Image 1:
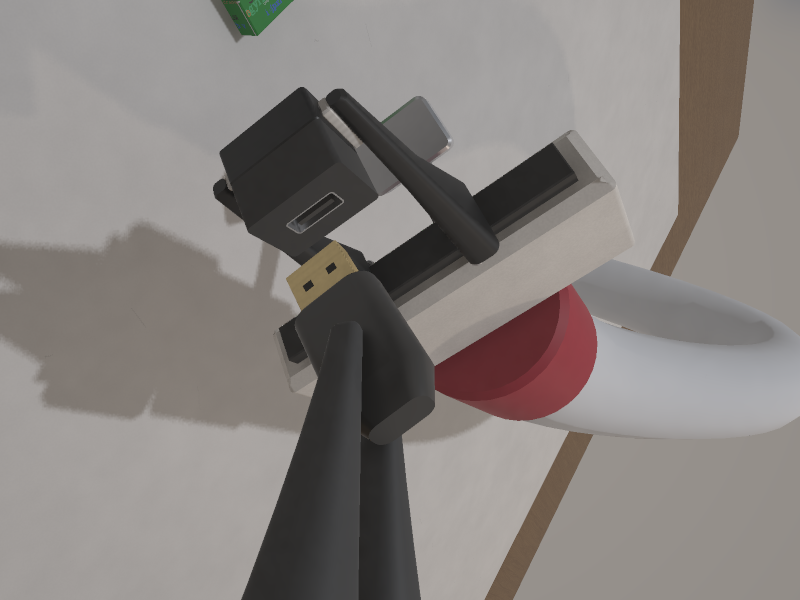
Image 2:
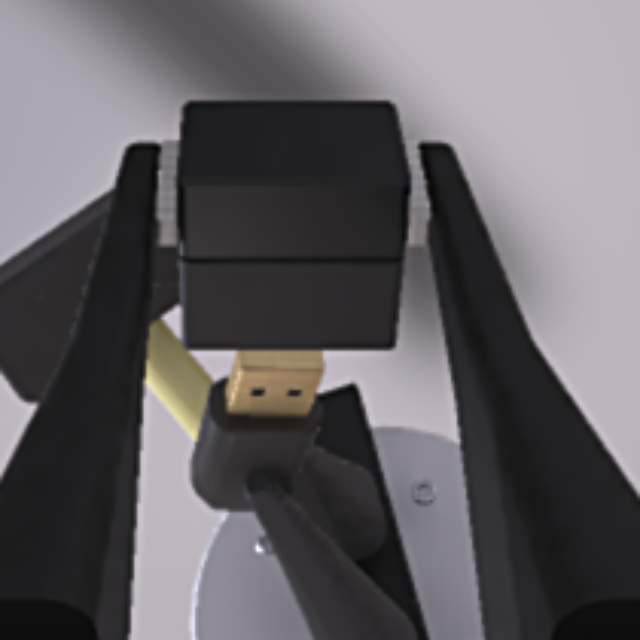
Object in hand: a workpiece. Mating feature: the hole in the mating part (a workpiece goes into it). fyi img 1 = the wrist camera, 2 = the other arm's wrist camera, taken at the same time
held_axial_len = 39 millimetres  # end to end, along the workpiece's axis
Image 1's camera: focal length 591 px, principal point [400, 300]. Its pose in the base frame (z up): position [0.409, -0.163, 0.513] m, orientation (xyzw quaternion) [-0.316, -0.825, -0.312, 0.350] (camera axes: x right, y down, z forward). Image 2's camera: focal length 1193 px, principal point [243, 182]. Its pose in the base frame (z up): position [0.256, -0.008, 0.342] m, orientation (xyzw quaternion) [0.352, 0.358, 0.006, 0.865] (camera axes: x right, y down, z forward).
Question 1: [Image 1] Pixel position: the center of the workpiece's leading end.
[316, 264]

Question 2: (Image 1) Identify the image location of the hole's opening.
[315, 213]

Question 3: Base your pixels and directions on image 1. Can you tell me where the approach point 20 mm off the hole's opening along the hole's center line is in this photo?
[347, 286]

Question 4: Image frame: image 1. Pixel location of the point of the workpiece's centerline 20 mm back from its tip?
[355, 335]

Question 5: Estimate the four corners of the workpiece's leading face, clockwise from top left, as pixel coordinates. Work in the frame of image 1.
[284, 278], [334, 238], [346, 251], [298, 289]

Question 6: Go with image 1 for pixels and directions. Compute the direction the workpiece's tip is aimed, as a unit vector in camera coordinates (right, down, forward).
[-0.42, -0.64, 0.65]

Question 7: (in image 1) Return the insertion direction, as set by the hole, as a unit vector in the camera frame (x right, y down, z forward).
[-0.39, -0.81, 0.44]

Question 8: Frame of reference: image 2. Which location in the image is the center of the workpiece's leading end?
[282, 356]

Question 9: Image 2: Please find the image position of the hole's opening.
[287, 301]

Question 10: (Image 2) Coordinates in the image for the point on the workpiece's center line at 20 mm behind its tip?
[256, 432]

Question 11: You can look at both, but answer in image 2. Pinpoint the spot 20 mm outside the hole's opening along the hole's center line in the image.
[284, 418]

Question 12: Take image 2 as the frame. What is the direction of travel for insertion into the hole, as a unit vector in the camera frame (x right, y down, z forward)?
[0.00, -0.83, -0.56]

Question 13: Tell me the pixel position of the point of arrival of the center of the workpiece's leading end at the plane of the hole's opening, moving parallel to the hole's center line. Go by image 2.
[284, 250]

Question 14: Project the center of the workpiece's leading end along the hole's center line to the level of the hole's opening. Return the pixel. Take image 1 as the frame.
[286, 193]

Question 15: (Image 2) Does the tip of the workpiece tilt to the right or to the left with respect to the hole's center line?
Right

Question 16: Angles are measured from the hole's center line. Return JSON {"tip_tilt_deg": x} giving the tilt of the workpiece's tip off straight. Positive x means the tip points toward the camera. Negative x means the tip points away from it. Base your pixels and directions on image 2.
{"tip_tilt_deg": 12}

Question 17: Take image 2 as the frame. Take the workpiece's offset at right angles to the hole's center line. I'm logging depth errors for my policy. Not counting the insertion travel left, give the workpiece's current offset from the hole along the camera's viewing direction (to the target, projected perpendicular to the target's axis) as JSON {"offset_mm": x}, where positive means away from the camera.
{"offset_mm": 10.5}

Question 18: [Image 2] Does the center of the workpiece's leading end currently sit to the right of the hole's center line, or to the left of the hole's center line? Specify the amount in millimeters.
0.5 mm left

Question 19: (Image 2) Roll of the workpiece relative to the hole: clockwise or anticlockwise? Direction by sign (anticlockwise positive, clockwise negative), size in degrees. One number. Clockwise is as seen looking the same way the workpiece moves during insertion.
-6

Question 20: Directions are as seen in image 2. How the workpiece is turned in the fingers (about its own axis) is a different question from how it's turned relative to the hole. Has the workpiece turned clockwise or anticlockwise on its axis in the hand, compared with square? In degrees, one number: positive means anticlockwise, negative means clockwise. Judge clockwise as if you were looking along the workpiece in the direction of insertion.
5

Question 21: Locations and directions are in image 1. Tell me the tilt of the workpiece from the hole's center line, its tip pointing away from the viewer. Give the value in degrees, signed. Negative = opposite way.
15

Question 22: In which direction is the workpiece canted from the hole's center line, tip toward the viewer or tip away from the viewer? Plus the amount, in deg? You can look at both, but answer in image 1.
15° away
